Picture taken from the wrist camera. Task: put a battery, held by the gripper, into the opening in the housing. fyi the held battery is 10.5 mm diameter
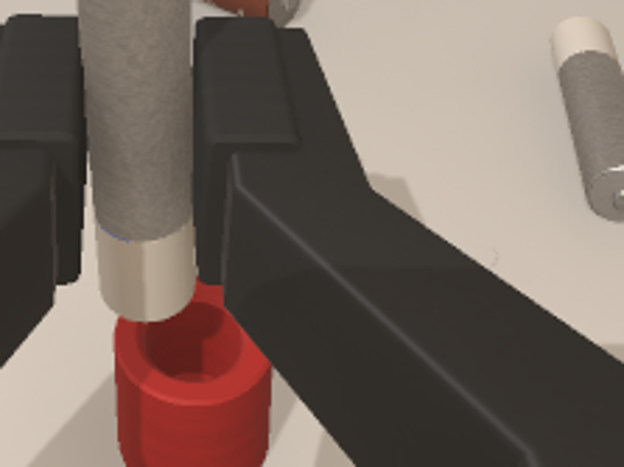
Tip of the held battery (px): x=147, y=284
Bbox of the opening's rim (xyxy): [144, 295, 243, 375]
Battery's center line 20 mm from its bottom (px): x=140, y=144
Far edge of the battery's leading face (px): x=148, y=249
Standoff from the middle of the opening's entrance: 8.2 mm
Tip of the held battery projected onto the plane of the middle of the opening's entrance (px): x=148, y=338
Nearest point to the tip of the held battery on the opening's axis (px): x=193, y=279

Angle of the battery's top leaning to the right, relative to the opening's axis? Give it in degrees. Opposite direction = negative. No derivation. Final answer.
-0.9

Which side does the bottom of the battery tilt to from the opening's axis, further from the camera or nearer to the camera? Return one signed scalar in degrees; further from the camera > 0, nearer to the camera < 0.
3.0

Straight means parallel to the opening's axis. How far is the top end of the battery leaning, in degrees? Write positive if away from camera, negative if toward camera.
-3.0°

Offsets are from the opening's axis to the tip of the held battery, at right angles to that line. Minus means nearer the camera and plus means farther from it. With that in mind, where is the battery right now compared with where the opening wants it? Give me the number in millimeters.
-0.7 mm

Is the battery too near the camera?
Yes
